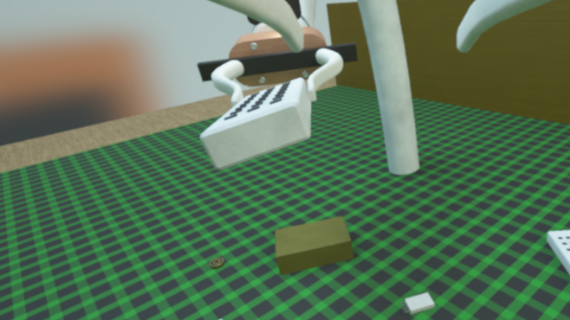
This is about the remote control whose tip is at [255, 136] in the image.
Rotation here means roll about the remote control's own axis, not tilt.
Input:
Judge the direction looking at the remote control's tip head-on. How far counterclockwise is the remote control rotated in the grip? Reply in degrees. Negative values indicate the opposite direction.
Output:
11
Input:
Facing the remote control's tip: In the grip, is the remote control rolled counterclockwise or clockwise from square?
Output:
counterclockwise
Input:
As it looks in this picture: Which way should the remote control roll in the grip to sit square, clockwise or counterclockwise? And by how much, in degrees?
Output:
11° clockwise
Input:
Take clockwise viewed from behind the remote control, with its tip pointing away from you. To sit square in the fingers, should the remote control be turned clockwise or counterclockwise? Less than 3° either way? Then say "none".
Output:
counterclockwise
